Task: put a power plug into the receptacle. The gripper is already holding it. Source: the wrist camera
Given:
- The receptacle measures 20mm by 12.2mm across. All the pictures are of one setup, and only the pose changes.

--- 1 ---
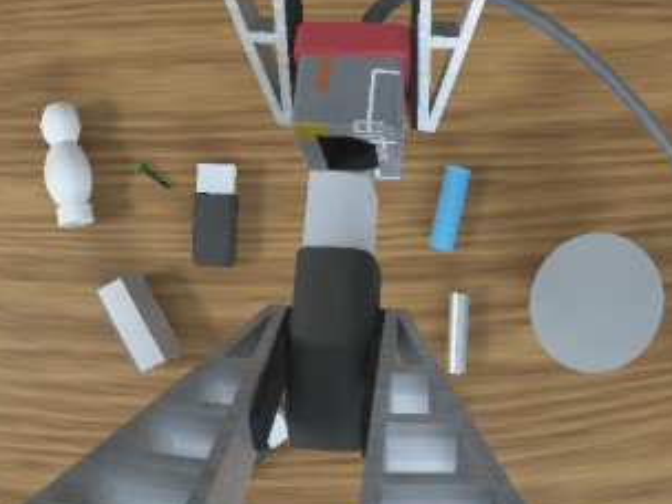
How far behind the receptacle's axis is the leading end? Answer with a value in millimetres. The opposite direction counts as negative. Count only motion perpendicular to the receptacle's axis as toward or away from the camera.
-4.9

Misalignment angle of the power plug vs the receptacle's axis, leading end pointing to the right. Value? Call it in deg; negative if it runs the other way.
-1.0

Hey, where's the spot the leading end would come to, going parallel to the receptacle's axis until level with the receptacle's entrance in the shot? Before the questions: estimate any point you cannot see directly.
(350, 146)

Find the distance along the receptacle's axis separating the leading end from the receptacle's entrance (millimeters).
9.3

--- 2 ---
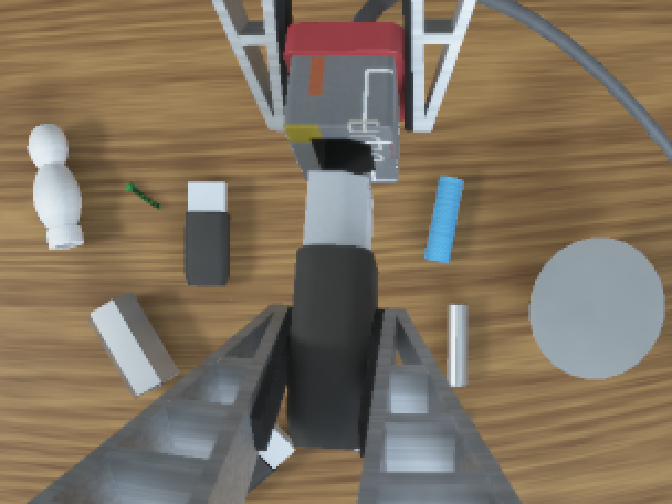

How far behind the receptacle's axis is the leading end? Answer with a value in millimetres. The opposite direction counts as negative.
0.0

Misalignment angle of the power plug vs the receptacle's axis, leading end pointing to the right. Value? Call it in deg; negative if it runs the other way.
0.0

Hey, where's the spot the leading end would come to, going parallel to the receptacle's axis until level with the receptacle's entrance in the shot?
(345, 158)

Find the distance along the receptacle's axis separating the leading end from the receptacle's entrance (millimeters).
7.0

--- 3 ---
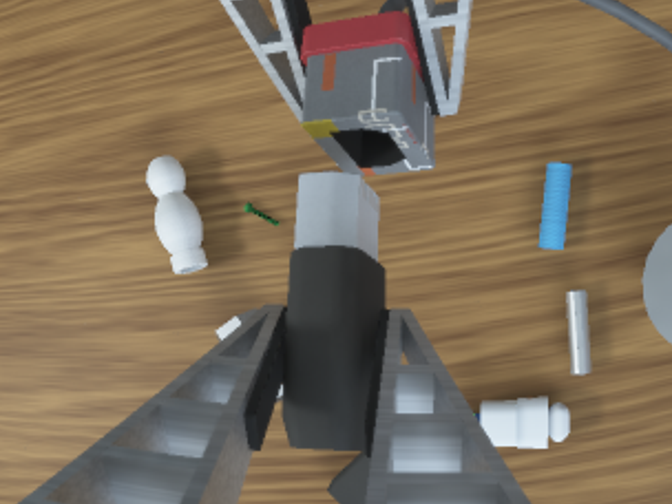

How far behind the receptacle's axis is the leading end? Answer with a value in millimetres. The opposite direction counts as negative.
-3.4

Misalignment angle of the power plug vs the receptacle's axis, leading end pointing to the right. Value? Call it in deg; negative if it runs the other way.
-0.7

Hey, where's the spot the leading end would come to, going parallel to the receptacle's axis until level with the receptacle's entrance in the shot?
(345, 140)

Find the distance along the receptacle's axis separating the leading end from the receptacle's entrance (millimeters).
10.8

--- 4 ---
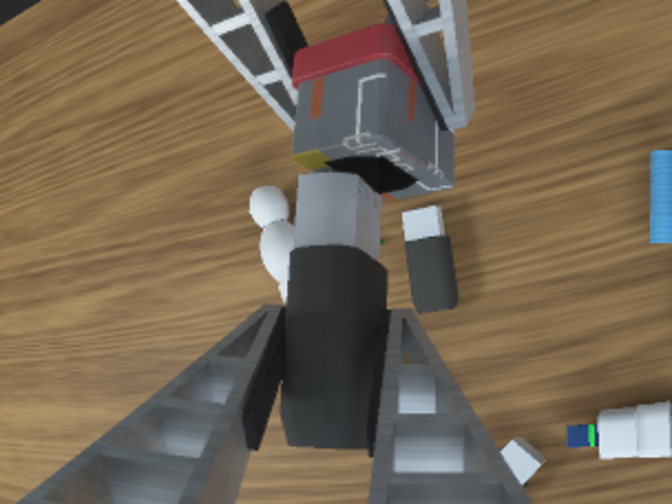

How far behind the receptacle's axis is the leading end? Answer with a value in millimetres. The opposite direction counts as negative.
5.6

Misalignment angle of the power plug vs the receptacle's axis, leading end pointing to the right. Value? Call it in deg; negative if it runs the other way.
-0.2

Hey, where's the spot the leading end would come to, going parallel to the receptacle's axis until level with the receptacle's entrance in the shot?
(344, 182)

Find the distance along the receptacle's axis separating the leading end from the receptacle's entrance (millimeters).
1.2

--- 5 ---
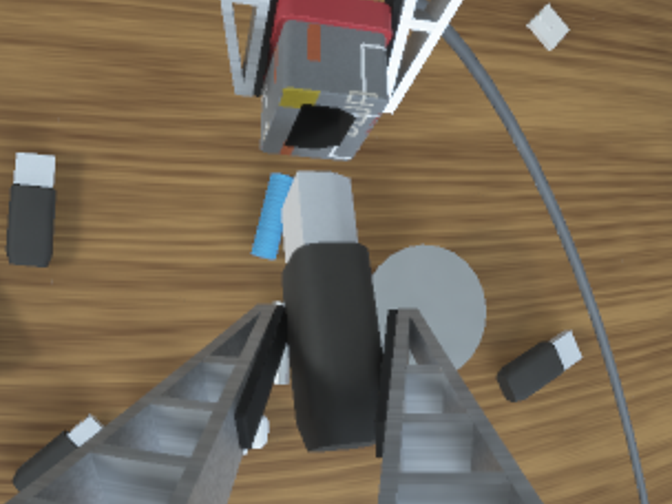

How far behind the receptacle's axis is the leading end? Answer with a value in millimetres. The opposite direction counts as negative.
4.4

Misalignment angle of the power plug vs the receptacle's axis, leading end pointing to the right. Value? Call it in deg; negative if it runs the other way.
-4.8

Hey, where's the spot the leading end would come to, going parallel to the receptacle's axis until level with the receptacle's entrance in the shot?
(315, 138)

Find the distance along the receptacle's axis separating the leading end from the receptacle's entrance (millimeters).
12.5

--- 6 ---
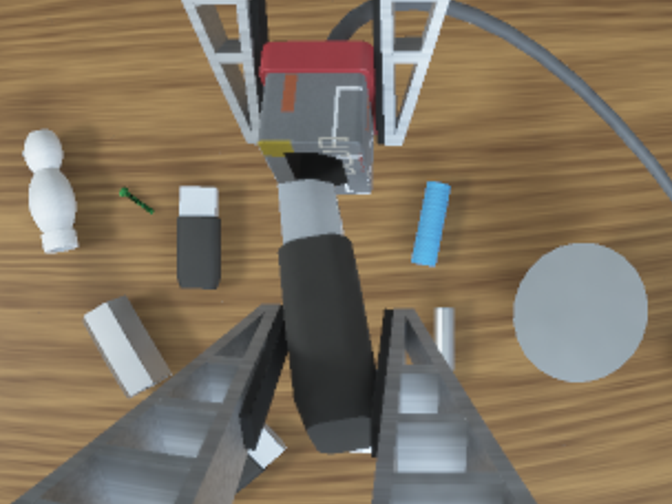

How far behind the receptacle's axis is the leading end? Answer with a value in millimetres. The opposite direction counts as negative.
1.7

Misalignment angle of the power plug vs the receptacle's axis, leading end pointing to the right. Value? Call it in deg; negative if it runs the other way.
-9.3

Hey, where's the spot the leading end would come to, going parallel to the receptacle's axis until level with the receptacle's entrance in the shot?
(314, 173)

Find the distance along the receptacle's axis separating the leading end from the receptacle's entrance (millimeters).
7.8

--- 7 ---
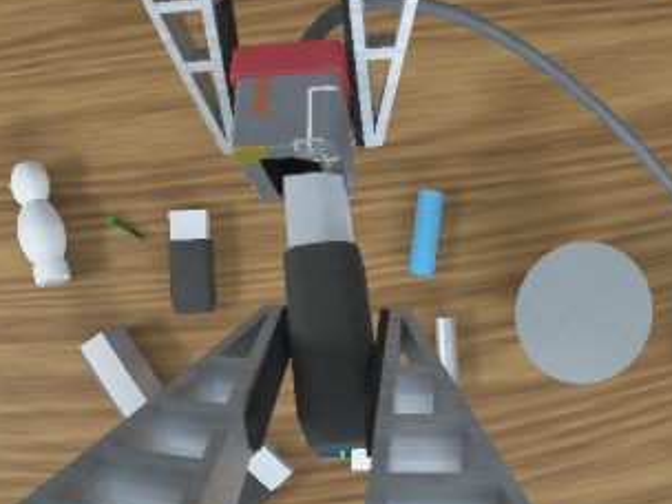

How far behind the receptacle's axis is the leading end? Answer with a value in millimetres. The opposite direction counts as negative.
-0.7

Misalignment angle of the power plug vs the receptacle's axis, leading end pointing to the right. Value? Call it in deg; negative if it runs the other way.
-5.2

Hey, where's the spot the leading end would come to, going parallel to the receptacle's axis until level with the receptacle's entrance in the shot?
(318, 176)

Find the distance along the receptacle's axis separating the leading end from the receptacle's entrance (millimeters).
3.6

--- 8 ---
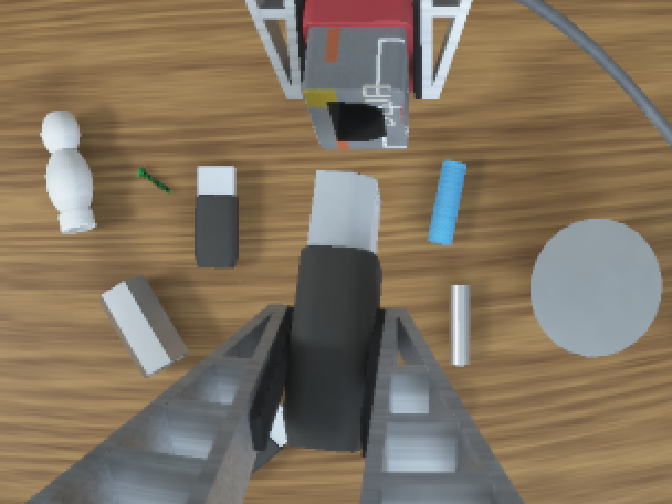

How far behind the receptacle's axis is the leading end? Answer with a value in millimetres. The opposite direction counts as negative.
-7.4

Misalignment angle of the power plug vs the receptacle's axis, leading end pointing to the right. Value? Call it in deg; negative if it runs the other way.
2.9

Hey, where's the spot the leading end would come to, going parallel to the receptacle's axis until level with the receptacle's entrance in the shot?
(355, 107)

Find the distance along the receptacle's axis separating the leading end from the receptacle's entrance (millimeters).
18.9
